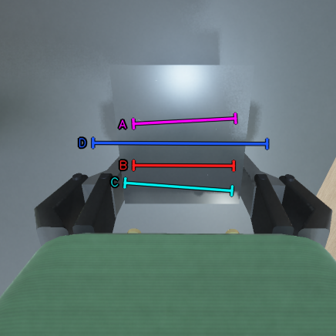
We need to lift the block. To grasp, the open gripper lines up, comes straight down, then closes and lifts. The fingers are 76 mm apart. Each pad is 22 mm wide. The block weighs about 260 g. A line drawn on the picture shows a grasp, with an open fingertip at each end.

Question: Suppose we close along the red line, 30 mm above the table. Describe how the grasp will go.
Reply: It's held firmly, and lifts cleanly.
